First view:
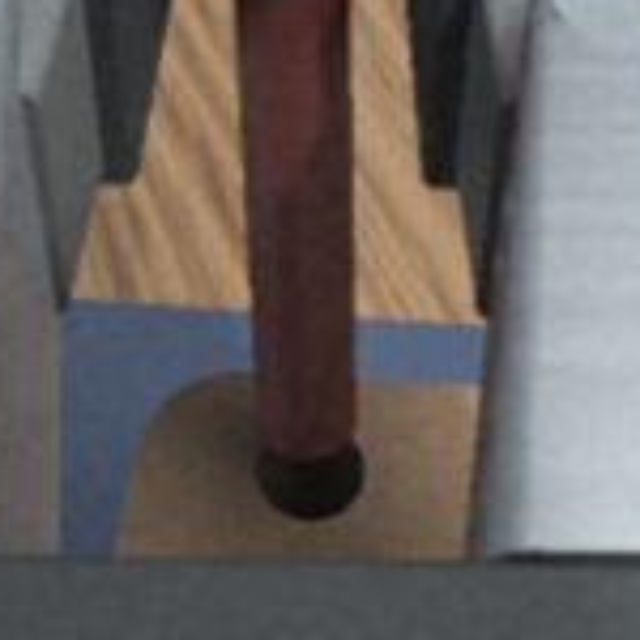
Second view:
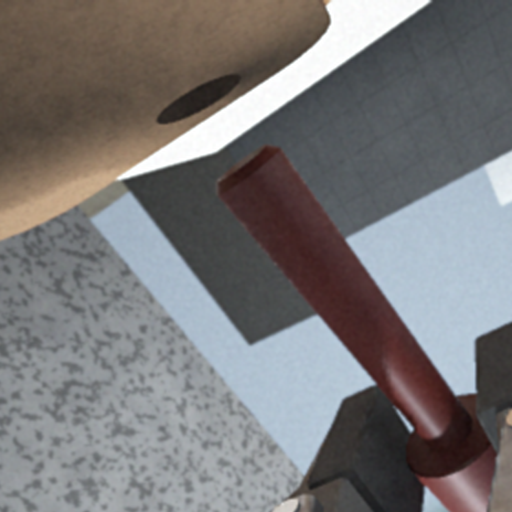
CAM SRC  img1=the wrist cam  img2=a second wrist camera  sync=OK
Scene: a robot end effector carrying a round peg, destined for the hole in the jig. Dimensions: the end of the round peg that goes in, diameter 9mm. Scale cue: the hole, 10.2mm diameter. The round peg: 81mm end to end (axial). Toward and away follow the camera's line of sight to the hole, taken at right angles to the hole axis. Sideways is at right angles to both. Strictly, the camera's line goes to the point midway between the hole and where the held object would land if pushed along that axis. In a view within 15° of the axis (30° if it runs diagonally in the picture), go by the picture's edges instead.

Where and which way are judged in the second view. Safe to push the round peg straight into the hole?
Not yet. Swing the round peg's tail end 6° to the left and 10° toward the viewer, pivoting on its tip. Then push it straight in.
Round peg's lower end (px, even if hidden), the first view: [307, 428]
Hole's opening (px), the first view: [310, 469]
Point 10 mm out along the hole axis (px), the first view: [311, 401]
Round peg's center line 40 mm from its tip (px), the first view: [292, 23]
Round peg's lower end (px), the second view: [242, 162]
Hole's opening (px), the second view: [199, 99]
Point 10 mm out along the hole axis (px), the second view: [259, 192]
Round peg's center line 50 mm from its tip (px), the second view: [454, 437]
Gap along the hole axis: 6.7 mm
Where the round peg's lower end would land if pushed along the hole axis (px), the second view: [200, 98]
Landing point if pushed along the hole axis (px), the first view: [307, 473]

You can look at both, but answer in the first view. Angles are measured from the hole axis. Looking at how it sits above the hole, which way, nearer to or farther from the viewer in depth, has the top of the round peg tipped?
Away from the viewer

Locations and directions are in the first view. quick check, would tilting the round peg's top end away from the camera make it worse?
yes
